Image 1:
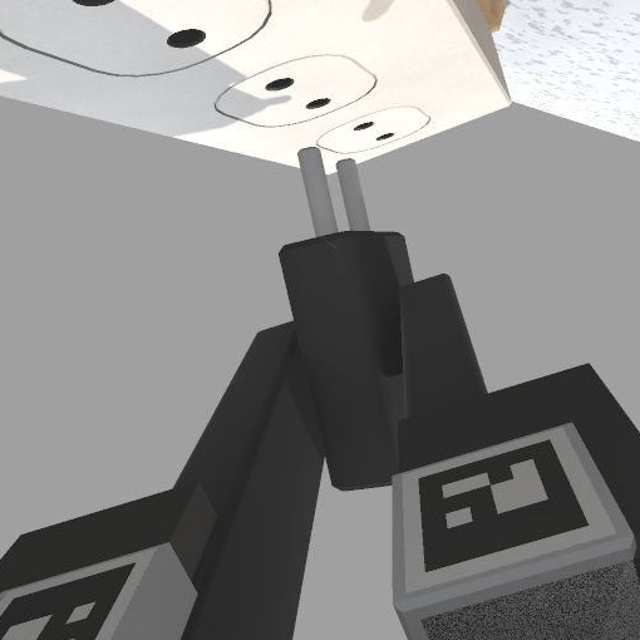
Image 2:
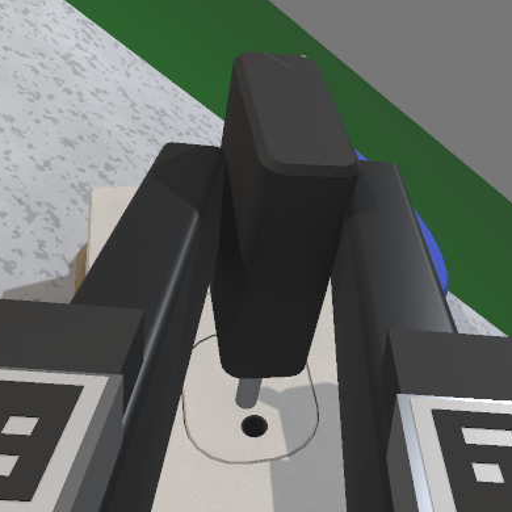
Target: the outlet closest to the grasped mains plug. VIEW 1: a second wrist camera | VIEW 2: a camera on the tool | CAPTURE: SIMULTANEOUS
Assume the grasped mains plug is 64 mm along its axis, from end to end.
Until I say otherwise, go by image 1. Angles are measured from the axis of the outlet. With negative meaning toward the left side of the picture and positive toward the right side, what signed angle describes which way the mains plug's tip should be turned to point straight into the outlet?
-5°
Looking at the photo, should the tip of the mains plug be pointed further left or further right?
It should be pointed further left.
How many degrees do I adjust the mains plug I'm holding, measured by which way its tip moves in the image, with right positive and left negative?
-5°
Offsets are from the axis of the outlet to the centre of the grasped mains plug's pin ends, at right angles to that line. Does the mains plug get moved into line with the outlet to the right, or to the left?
left
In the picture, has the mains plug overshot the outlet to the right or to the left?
It has overshot to the right.
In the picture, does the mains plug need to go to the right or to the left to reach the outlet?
It needs to go to the left.
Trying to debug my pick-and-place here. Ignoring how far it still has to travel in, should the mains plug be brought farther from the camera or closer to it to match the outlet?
Farther
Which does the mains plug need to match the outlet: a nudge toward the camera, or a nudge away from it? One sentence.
It needs a nudge away from the camera.
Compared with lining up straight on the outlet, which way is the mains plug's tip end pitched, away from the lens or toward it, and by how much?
Toward the lens, 2°
